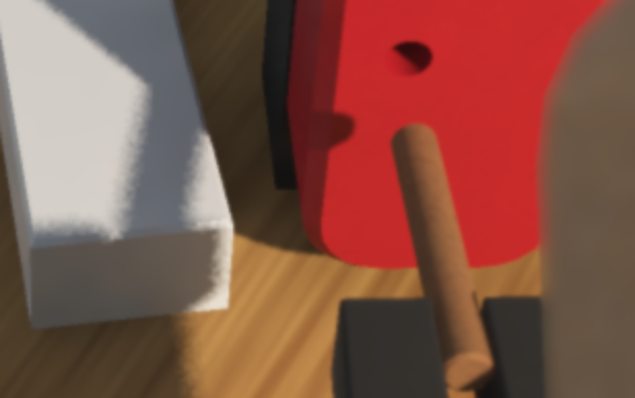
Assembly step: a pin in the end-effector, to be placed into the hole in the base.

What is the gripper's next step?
Tilt the pin's rear end 7 degrees to the far side, pivoting on its tip. Move the pin 1.0 mm right and 3.4 mm to the near side. Then push it straight in.
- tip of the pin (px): (413, 139)
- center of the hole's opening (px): (408, 58)
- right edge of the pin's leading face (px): (435, 135)
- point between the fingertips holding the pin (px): (450, 336)
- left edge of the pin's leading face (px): (390, 144)
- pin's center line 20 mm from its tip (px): (446, 281)
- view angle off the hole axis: 44 degrees
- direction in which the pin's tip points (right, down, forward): [-0.01, -0.54, 0.84]
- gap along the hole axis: 7.4 mm
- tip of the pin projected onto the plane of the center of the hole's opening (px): (402, 85)
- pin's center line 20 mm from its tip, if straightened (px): (444, 302)
